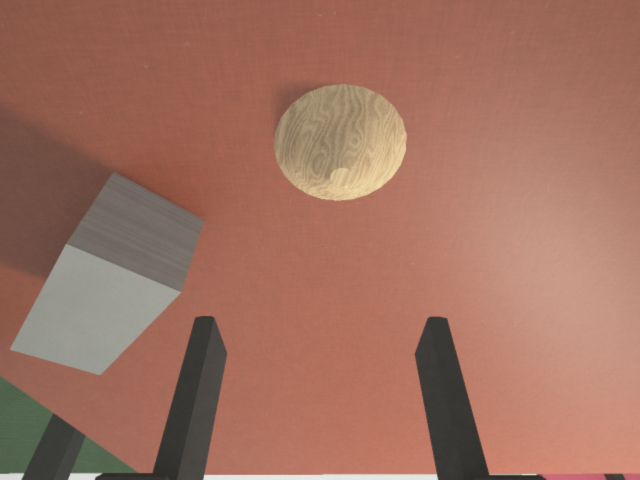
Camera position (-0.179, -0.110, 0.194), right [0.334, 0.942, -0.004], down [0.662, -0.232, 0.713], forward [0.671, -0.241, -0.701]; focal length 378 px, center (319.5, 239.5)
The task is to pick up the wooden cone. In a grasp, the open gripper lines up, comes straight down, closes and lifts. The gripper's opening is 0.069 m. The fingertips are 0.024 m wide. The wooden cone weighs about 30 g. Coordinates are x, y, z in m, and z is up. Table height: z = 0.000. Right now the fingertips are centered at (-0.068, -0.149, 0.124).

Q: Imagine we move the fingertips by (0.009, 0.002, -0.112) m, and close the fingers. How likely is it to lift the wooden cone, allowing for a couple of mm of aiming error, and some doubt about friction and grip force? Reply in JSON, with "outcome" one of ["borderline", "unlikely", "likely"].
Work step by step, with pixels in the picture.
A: Open fingertips: (270, 166) and (391, 167)
Their height above the table: 0.012 m
Way in: clear.
The fingers overlap it by 0.015 m from their tips.
They meet a corner or a slope.
That's too steep for friction to hold.
Answer: {"outcome": "unlikely"}
